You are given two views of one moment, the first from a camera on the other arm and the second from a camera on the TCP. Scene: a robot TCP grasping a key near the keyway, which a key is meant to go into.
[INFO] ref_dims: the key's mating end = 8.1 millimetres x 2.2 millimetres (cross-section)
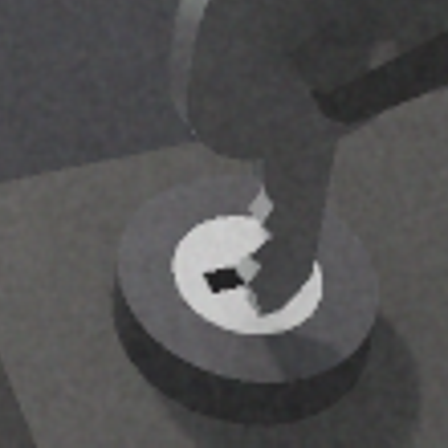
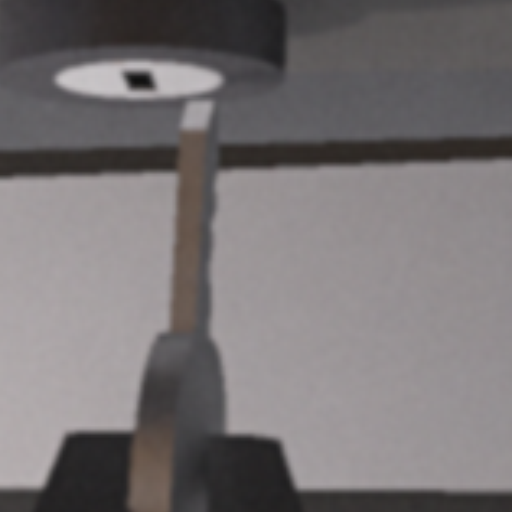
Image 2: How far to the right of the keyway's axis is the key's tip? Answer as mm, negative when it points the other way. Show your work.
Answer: Tip at x=203, y=104, keyway at x=139, y=80
Gap along the axis ≈ 1.9 mm
Pushed straight in, it lands at x=203, y=81
Its miss has a component of 63.9 px to the right
Scale that way ≈ 11.85 px/mm
Offset = 63.9 / 11.85 = 5.4 mm
So: +5.4

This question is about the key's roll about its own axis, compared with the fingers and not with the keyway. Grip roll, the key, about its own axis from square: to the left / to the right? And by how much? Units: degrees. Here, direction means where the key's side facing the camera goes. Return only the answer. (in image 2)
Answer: left, 10°

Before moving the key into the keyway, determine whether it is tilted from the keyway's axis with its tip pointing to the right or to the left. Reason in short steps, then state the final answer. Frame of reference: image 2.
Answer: Tip at x=203, y=104
30 mm back along its center line: x=183, y=458
If it were straight, that would be at x=201, y=459
The difference has a component of 18.2 px to the left
At about 11.82 px/mm, that's 18.2 / 11.82 = 1.5 mm
Its back end leans asin(1.5 / 30) = 3° that way, so its tip points to the right
So: right

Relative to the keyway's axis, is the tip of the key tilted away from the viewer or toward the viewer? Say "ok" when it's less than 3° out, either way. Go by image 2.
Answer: ok
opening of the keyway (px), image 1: x=247, y=274
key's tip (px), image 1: x=264, y=305
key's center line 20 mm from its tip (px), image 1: x=294, y=134
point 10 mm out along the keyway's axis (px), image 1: x=260, y=196
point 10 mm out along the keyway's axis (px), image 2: x=139, y=199
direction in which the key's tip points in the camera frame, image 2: [0.06, -1.00, 0.01]
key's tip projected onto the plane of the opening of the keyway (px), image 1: x=262, y=320

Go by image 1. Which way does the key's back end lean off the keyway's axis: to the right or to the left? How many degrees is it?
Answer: right, 1°
